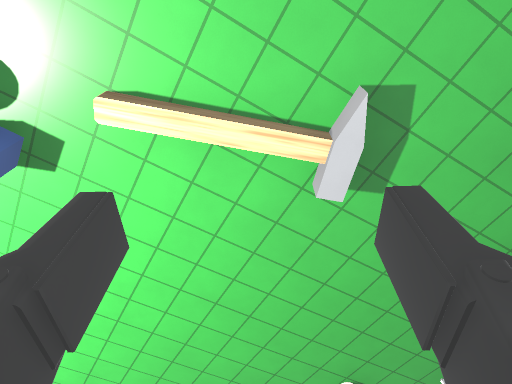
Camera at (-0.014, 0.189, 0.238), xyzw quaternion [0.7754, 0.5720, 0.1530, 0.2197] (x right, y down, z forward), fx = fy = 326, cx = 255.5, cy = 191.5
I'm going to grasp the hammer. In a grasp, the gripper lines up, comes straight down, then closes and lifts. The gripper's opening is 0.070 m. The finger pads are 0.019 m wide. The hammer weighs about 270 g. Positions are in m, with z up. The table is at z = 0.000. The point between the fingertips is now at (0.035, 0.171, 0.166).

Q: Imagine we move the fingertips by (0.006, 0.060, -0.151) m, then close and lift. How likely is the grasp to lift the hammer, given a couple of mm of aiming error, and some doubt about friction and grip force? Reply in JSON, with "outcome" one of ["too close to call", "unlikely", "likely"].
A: {"outcome": "unlikely"}
